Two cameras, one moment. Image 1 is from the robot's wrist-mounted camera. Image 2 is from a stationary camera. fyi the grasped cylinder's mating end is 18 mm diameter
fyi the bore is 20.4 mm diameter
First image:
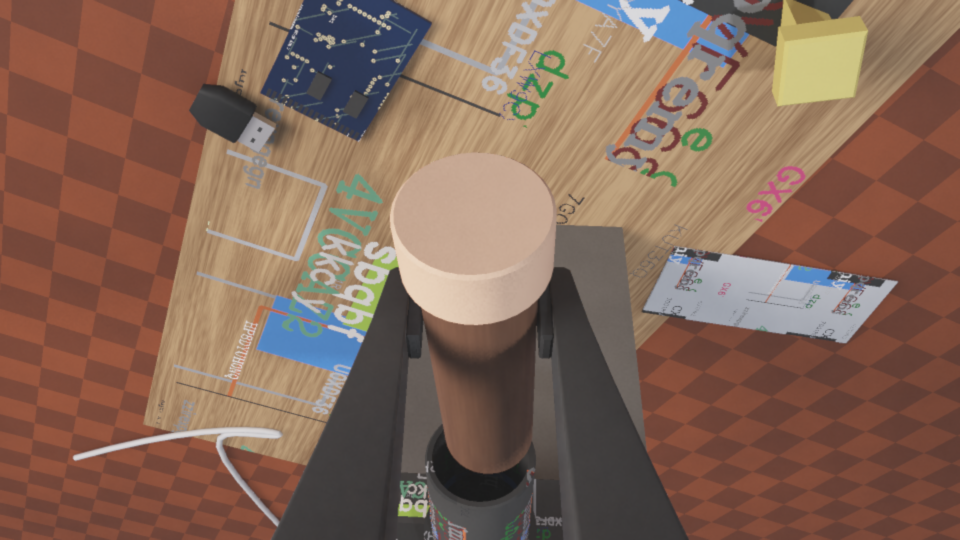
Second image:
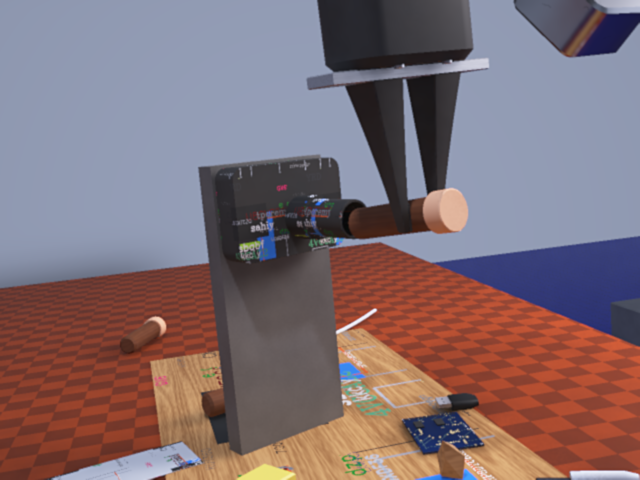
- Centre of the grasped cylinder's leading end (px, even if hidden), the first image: (489, 435)
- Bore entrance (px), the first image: (480, 456)
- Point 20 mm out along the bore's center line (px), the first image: (480, 403)
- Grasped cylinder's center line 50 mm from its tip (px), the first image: (479, 302)
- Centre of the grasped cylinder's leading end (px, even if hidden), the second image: (358, 224)
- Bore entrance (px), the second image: (355, 219)
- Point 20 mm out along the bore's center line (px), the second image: (378, 220)
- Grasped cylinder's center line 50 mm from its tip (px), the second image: (422, 214)
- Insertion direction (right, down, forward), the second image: [-0.62, -0.05, 0.78]
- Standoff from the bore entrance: 4 mm
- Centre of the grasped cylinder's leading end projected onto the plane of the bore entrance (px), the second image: (353, 224)
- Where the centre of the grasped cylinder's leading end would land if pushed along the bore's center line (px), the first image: (488, 445)
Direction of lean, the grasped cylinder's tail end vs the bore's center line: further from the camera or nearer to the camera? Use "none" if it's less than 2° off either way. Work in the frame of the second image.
none
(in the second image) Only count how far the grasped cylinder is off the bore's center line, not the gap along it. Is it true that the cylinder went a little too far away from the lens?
No
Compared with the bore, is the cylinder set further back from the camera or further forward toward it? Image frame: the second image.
Further forward
